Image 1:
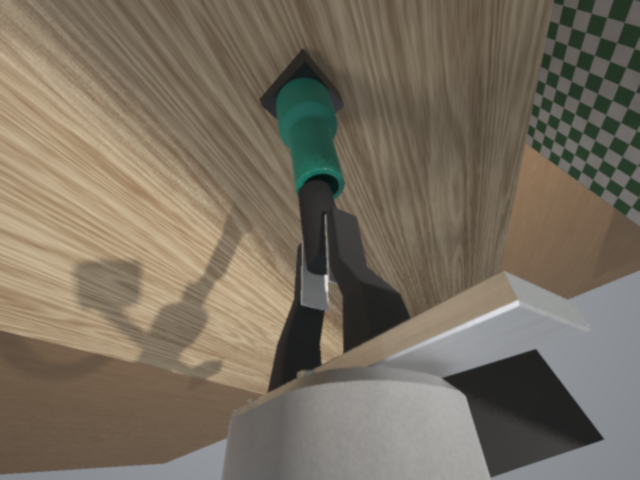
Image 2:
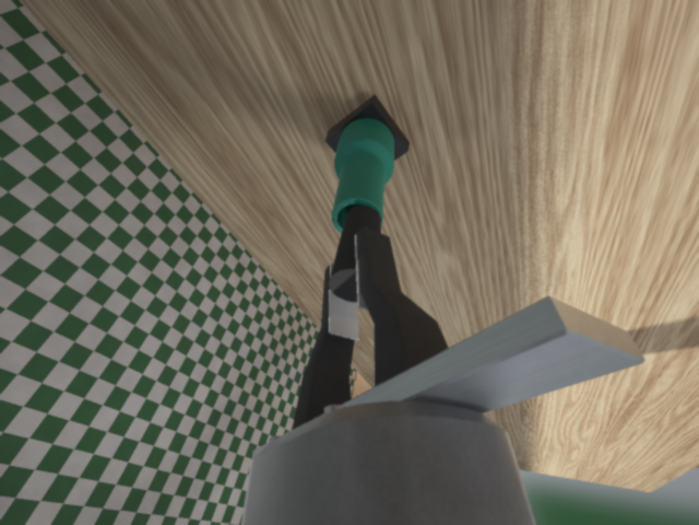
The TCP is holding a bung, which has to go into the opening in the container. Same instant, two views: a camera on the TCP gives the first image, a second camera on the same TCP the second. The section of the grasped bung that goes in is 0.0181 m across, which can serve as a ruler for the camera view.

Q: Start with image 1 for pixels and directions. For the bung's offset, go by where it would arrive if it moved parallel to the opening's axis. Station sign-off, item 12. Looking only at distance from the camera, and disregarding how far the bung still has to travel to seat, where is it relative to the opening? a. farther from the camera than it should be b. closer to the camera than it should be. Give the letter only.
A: a
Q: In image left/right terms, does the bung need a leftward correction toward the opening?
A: No
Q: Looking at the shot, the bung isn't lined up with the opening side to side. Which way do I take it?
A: Right
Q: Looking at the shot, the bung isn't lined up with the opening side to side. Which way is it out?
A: Left
